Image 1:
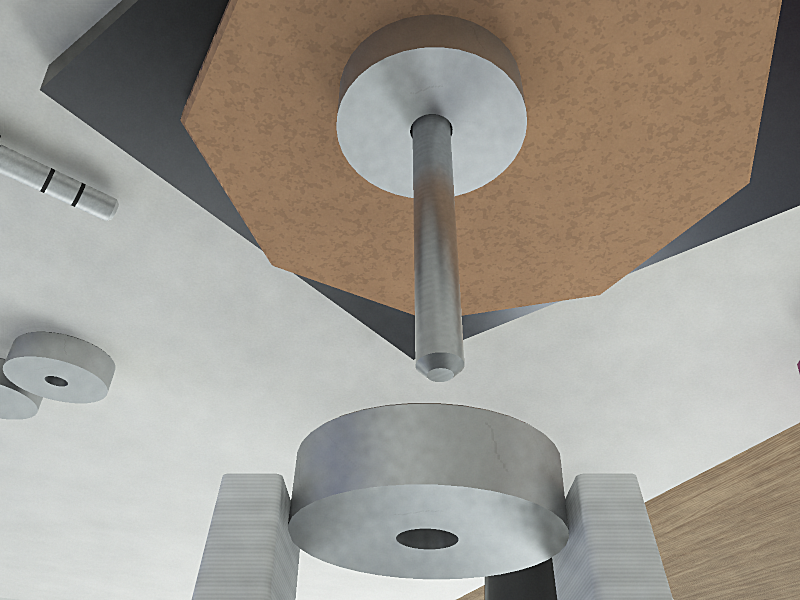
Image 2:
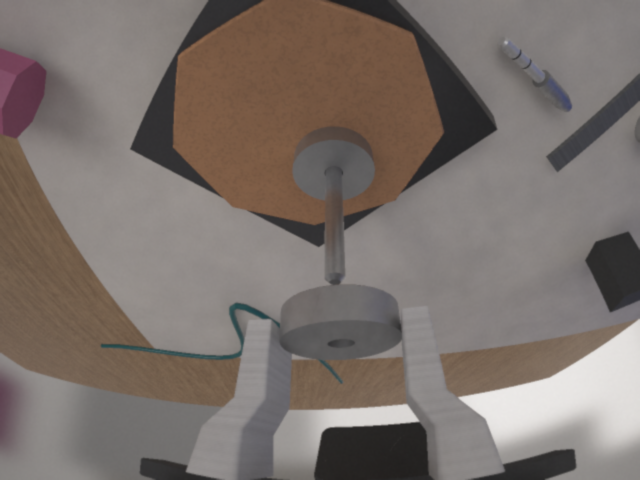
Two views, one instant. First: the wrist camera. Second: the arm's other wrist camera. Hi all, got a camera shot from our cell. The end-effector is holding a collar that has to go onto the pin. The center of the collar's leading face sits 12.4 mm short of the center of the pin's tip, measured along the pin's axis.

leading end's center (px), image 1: [428, 465]
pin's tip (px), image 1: [440, 375]
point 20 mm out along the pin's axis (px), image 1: [445, 510]
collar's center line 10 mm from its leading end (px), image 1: [427, 537]
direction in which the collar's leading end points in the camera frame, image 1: [0.03, -0.80, 0.60]
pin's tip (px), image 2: [334, 282]
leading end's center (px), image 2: [339, 312]
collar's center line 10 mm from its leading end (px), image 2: [341, 343]
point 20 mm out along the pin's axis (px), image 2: [335, 339]
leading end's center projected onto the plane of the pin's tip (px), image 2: [339, 277]
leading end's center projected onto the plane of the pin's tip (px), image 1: [426, 386]
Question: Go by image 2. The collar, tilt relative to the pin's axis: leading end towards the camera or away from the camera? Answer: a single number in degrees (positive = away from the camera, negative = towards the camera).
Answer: 0
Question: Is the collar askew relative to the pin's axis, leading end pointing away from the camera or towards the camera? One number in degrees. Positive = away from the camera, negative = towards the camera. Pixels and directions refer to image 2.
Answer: 0
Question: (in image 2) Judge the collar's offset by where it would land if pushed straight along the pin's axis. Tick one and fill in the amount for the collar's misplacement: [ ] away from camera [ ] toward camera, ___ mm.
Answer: Toward camera, 3 mm
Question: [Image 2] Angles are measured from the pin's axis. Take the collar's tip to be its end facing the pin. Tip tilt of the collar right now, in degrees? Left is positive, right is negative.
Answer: +2°
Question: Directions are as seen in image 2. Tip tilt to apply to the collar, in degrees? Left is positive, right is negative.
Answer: -2°
